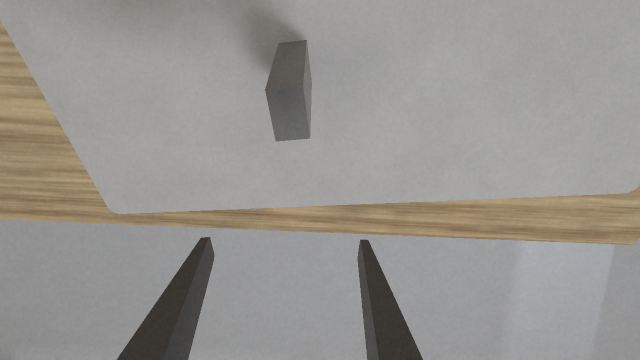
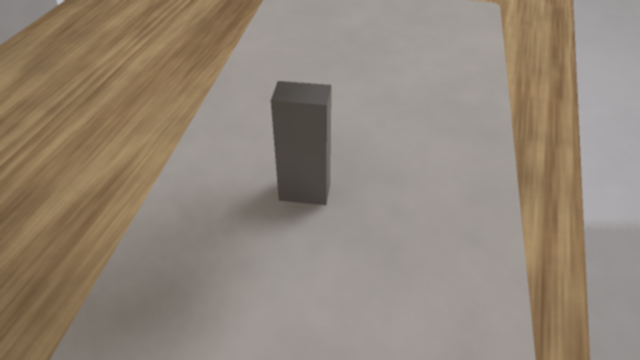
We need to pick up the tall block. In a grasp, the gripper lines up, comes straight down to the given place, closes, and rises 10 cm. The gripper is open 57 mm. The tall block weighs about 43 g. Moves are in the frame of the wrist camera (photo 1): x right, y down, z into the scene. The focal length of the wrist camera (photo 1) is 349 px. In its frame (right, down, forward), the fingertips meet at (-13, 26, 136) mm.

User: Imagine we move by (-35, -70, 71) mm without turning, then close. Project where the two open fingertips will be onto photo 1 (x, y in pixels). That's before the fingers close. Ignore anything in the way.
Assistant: (190, 105) and (286, 107)

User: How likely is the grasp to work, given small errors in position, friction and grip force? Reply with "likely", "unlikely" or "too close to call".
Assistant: unlikely

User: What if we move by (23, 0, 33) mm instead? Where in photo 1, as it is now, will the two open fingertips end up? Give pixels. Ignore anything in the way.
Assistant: (280, 233) and (398, 234)

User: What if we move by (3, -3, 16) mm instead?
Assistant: (231, 231) and (362, 233)
